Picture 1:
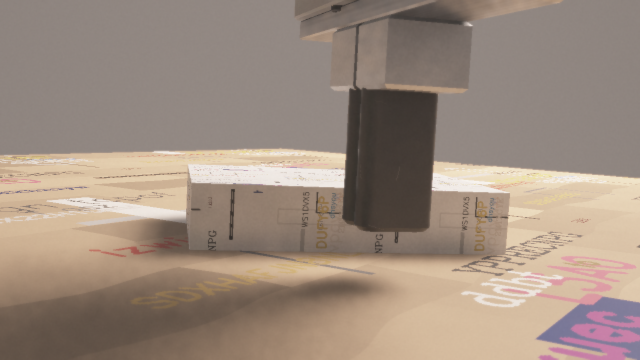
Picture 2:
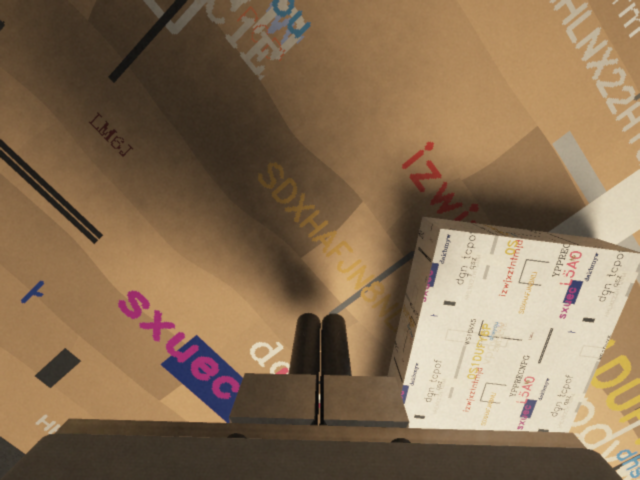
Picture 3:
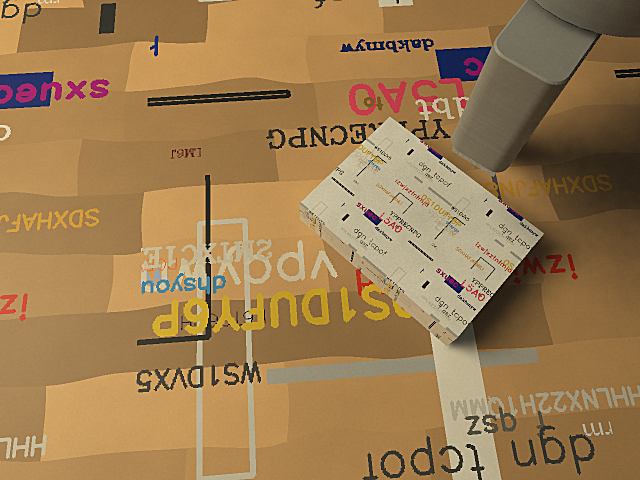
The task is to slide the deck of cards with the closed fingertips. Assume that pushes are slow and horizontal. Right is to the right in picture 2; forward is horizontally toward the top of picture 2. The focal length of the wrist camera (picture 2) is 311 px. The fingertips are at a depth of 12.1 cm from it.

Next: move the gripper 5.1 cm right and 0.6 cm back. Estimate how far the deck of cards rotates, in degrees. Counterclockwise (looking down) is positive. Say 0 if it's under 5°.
0

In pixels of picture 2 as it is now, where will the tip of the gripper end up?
[451, 347]

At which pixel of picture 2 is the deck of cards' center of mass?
[488, 350]
